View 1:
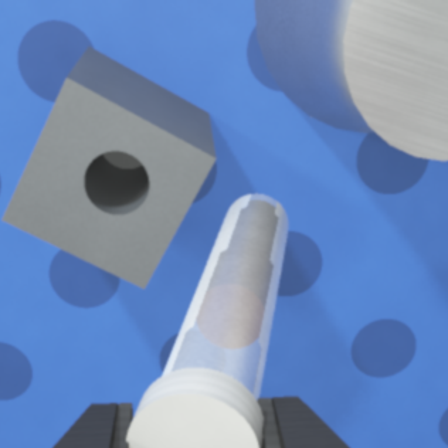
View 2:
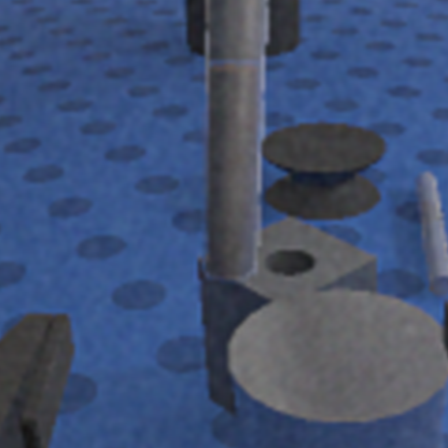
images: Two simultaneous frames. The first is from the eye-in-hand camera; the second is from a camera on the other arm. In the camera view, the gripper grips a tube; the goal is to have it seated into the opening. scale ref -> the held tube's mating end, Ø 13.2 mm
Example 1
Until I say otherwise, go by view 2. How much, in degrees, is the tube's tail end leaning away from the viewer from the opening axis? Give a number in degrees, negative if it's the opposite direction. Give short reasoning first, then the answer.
If it were straight, the tube would be seen about 59° from end-on
It's seen about 68° from end-on
Its tail end leans 68 - 59 = 9° away from the viewer, so its tip points toward the viewer
=> 9

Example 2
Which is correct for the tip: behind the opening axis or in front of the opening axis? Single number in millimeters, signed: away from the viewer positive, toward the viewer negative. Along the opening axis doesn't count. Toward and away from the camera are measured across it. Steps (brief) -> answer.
View 2: tip at (229, 272), opening at (289, 262)
View 1: tip at (257, 223), opening at (116, 183)
Let g be the gap along the axis, d the offset away from view 2's camera, and s the offset to the right in view 2
s ≈ -15.1 mm
In view 2 it looks -2.3 mm out along the axis: 0.86 g + 0.5 d + 0.02 s = -2.3
In view 1 it looks 29.9 mm across the axis (right is positive): -0.81 d - 0.59 s = 29.9
Solving: g = 12.7 mm, d = -25.9 mm
=> -25.9

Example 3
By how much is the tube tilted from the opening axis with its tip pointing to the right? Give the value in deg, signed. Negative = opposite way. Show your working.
Tip at (229, 272)
50 mm back along its center line: (235, 62)
If it were straight, that would be at (219, 70)
The difference has a component of 15.5 px to the right
At about 4.62 px/mm, that's 15.5 / 4.62 = 3.4 mm
Its tail end leans asin(3.4 / 50) = 4° that way, so its tip points to the left
=> -4
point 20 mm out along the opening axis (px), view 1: (110, 211)
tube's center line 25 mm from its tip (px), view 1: (245, 265)
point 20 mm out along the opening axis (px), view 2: (288, 195)
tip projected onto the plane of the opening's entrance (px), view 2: (232, 317)
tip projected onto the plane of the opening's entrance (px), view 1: (252, 205)
